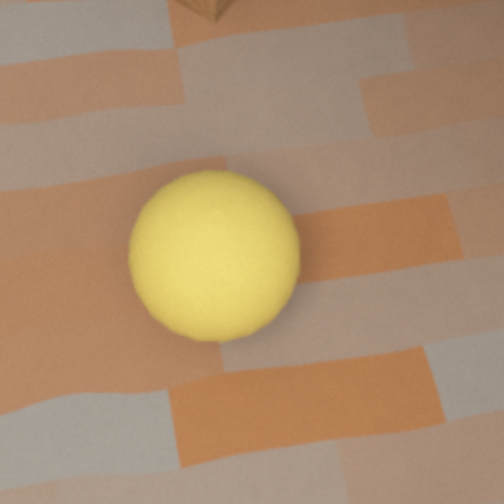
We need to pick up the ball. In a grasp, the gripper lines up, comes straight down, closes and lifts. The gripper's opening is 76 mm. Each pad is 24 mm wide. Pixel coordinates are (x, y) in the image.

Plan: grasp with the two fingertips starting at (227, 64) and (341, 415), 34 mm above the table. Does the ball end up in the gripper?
No
